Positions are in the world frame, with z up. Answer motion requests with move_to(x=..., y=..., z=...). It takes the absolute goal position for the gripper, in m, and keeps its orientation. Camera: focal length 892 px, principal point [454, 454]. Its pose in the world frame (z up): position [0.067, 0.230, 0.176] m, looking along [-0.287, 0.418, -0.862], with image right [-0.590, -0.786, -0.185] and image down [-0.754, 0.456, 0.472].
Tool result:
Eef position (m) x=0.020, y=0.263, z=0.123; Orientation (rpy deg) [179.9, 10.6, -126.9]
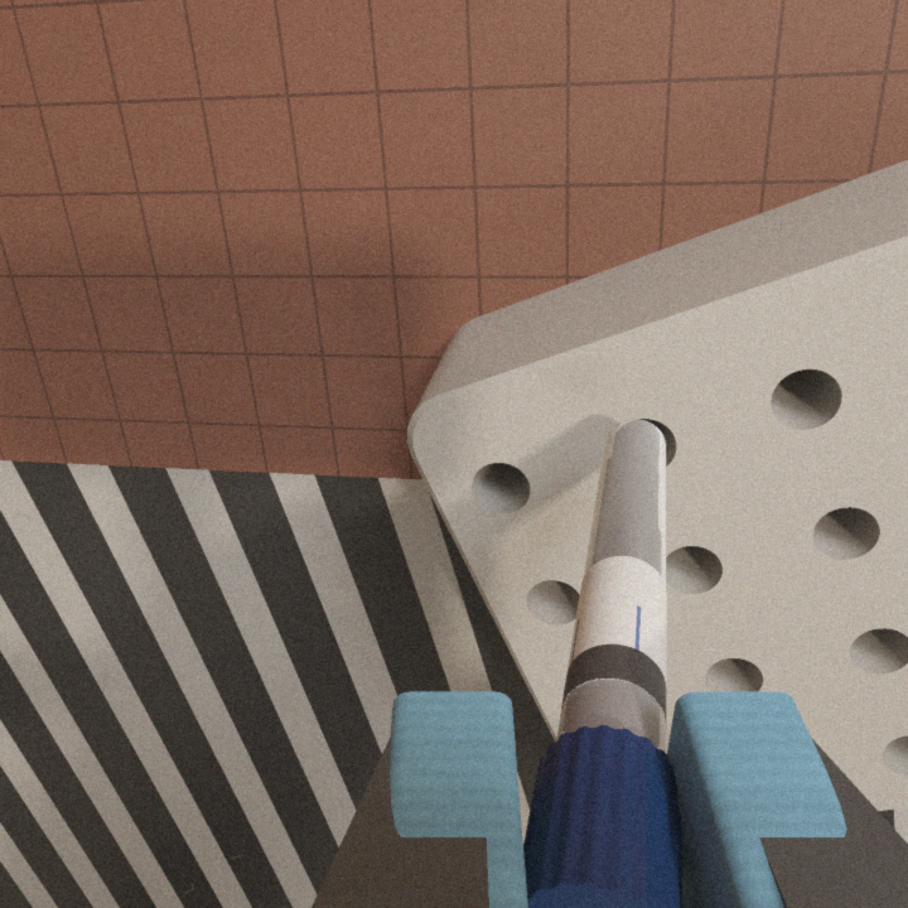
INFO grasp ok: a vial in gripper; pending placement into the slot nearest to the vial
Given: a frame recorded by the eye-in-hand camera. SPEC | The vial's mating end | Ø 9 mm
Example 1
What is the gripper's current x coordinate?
0.020 m

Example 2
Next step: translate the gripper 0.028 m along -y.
move_to(x=0.020, y=0.235, z=0.123)
